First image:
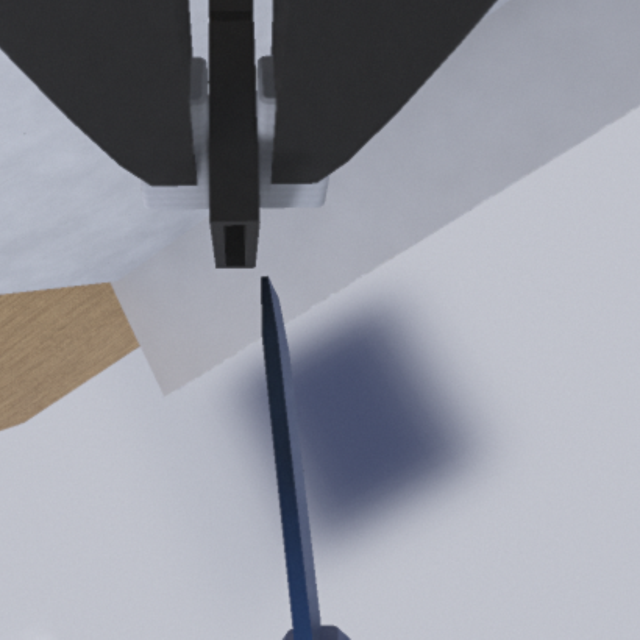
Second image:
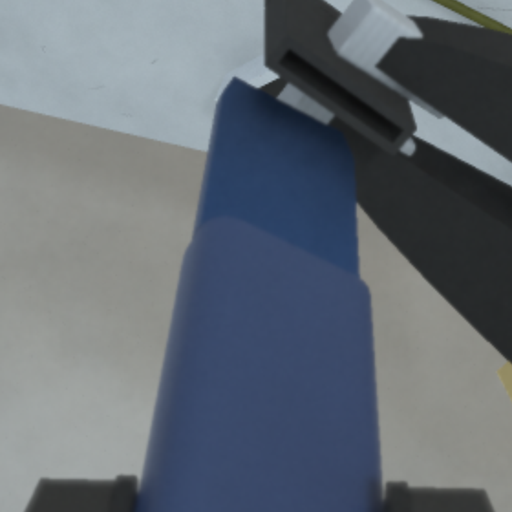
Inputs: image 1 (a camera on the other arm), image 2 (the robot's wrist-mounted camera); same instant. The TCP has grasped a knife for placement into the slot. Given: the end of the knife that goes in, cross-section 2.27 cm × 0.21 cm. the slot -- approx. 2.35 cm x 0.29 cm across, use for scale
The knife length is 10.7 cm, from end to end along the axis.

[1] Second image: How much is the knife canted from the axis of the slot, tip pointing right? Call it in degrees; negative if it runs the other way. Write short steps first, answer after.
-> Tip at [287, 107]
50 mm back along its center line: [276, 294]
If it were straight, that would be at [295, 272]
The difference has a component of 22.2 px left
At about 8.43 px/mm, that's 22.2 / 8.43 = 2.6 mm
Its back end leans asin(2.6 / 50) = 3° that way, so its tip points right
Answer: 3
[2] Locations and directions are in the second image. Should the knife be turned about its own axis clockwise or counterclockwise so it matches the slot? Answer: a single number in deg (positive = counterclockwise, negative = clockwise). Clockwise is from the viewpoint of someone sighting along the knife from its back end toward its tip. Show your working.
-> Across its tip, its midline runs from [232, 78] to [341, 134]
Matched to the slot, that would run from [237, 72] to [336, 140]
So it's rolled about 7° counterclockwise
Answer: -7
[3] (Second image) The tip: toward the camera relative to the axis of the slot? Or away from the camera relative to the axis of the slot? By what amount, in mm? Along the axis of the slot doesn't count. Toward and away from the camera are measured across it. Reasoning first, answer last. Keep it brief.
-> The second image: tip at [287, 107], slot at [342, 97]
The first image: tip at [270, 288], slot at [235, 247]
Let g be the gap along the axis, d the offset away from the second image's camera, and s the offset to the right in the second image
s ≈ -8.7 mm
In the second image it looks 0.0 mm out along the axis: 0.38 g + 0.92 d + 0.06 s = 0.0
In the first image it looks 6.1 mm out along the axis: 0.97 g - 0.16 d - 0.17 s = 6.1
Solving: g = 4.5 mm, d = -1.3 mm
Answer: 1.3 mm toward
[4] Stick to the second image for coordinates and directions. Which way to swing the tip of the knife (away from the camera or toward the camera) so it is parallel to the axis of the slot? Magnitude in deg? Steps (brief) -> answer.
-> Tip at [287, 107]
50 mm back along its center line: [276, 294]
If it were straight, that would be at [295, 272]
The difference has a component of 20.2 px away from the camera
At about 7.16 px/mm, that's 20.2 / 7.16 = 2.8 mm
Its back end leans asin(2.8 / 50) = 3° that way, so its tip points toward the camera
Answer: 3 deg away
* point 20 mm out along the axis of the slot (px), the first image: [237, 398]
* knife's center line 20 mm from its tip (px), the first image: [286, 433]
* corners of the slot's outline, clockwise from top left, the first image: [223, 225], [246, 224], [245, 266], [226, 266]
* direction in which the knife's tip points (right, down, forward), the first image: [-0.09, -0.94, 0.34]
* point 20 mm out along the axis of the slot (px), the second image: [350, 149]
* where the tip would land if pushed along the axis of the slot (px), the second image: [287, 96]
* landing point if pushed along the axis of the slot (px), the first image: [269, 259]
